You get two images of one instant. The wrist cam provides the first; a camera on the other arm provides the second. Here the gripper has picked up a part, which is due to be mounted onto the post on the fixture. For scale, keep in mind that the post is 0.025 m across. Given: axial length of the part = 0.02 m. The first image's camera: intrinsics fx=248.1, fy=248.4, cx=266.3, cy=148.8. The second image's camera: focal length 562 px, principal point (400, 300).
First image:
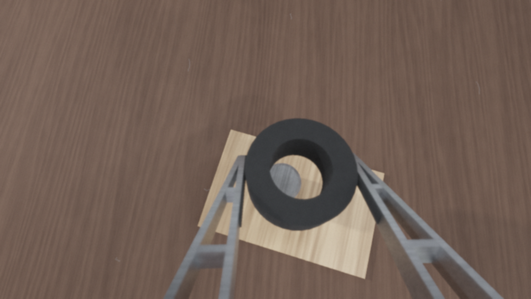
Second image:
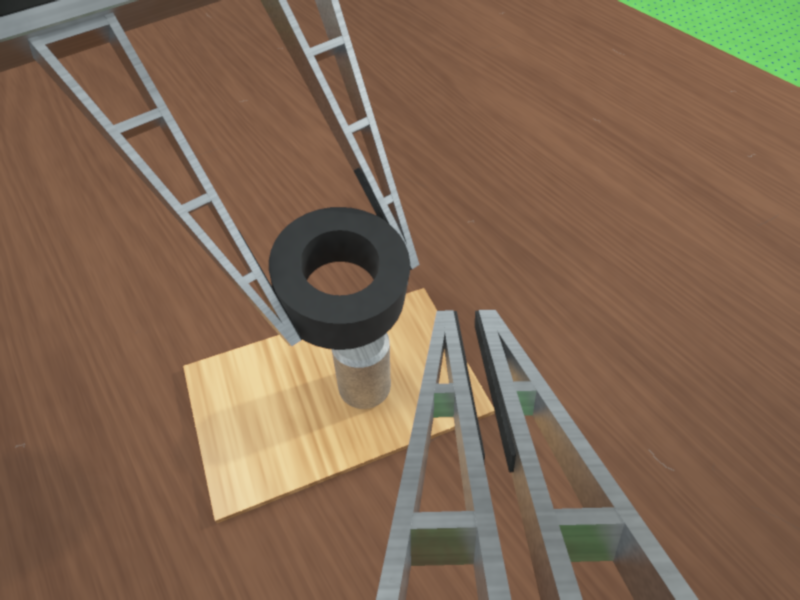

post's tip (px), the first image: (282, 181)
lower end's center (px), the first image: (295, 180)
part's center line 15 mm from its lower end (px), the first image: (299, 171)
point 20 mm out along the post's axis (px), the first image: (284, 177)
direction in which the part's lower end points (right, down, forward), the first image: [-0.02, 0.39, 0.92]
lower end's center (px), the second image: (340, 291)
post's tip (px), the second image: (359, 339)
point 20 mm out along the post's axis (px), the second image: (356, 310)
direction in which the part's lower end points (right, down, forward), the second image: [-0.09, 0.51, 0.86]
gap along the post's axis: 32 mm
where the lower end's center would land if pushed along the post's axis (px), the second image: (347, 341)
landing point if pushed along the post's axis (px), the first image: (289, 186)
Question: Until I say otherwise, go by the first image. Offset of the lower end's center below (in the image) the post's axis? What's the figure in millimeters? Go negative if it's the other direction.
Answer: 3
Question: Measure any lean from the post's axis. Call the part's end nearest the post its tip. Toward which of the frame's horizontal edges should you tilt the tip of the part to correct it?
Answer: Toward the top edge
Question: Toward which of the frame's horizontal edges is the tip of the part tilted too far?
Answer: Toward the bottom edge
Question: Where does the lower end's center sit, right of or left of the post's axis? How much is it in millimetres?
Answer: 5 mm right
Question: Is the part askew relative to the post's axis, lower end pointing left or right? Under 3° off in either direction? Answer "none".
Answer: none
